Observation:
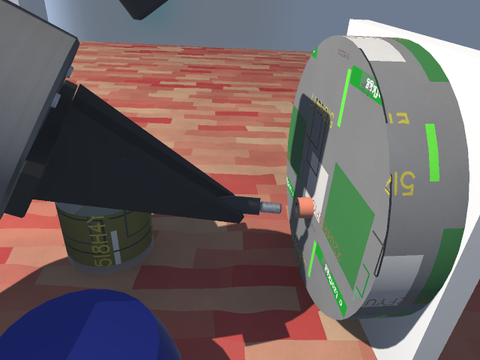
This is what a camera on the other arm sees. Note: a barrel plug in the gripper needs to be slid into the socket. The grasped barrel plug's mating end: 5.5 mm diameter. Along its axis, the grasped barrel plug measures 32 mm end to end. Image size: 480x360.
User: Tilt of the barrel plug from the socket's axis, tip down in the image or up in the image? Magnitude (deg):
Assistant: down, 6°
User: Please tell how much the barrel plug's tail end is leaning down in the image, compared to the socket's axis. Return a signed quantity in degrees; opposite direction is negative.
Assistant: -6
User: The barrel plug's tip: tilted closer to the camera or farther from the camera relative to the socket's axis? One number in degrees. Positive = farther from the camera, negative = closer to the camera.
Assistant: -8
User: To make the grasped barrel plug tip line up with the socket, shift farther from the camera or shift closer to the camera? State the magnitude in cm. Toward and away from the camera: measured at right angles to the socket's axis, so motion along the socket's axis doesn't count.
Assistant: farther, 0.7 cm
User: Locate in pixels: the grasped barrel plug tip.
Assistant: [281, 208]
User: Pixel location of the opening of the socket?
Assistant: [296, 207]
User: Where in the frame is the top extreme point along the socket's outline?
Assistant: [296, 202]
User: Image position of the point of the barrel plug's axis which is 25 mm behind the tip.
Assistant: [232, 204]
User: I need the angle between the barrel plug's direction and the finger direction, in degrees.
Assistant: 35°
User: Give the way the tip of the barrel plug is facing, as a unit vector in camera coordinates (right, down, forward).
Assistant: [1.00, 0.09, -0.03]
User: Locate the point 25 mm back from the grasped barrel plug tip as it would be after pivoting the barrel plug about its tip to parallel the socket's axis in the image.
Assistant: [232, 209]
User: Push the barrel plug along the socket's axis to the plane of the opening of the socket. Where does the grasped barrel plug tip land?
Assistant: [300, 208]
